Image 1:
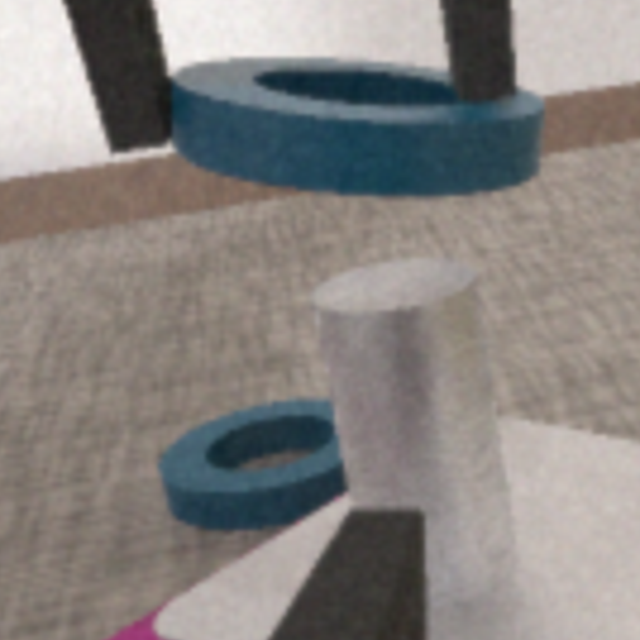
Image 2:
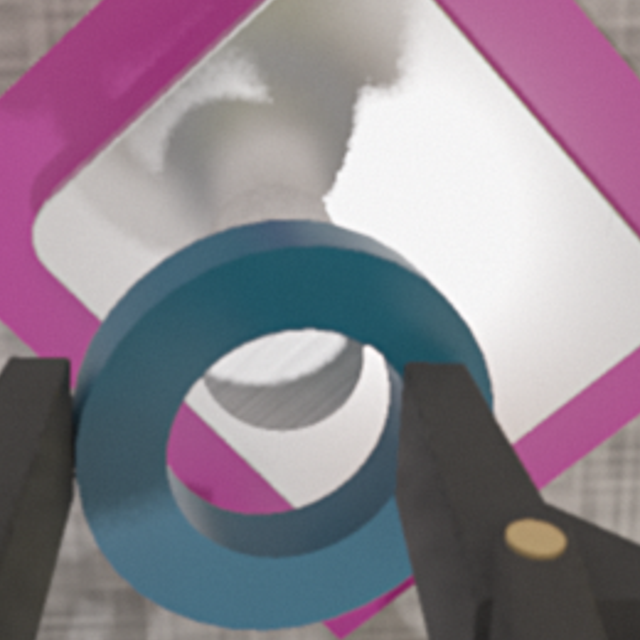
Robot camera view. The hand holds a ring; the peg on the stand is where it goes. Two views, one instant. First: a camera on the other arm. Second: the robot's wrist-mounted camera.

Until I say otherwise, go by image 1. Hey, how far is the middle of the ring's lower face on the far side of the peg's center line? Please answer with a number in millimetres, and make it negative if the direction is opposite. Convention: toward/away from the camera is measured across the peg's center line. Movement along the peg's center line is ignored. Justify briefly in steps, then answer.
Image 1: leading end at [360, 154], peg at [394, 284]
Image 2: leading end at [274, 409], peg at [281, 356]
Let g be the gap along the axis, d the offset away from image 1's camera, and s the offset to the right in image 1
s ≈ -1.6 mm
In image 1 it looks 18.3 mm out along the axis: 0.96 g + 0.29 d = 18.3
In image 2 it looks 6.3 mm out along the axis: 0.42 g - 0.9 d + 0.09 s = 6.3
Solving: g = 18.6 mm, d = 1.5 mm
Answer: 1.5
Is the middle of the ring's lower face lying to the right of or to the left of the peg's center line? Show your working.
Leading end at [360, 154], peg at [394, 284]
Gap along the axis ≈ 18.6 mm
Pushed straight on, it lands at [383, 282]
Its miss has a component of 11.2 px to the left
Scale that way ≈ 7.18 px/mm
Offset = 11.2 / 7.18 = 1.6 mm
Answer: Left
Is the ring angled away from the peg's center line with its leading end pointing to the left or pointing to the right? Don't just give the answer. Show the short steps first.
Leading end at [360, 154]
10 mm back along its center line: [364, 81]
If it were straight, that would be at [348, 82]
The difference has a component of 15.7 px to the right
At about 7.53 px/mm, that's 15.7 / 7.53 = 2.1 mm
Its back end leans asin(2.1 / 10) = 12° that way, so its leading end points to the left
Answer: Left
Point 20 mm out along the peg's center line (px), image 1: [371, 145]
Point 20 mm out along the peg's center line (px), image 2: [287, 427]
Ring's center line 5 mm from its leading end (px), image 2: [284, 429]
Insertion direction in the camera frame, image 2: [0.00, -0.29, 0.96]
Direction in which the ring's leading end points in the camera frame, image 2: [-0.21, -0.30, 0.93]
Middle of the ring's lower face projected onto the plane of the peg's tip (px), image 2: [271, 345]
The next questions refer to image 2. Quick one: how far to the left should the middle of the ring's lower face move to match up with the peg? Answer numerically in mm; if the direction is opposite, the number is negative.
-1.4
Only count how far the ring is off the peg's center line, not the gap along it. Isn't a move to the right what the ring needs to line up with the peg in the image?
Yes
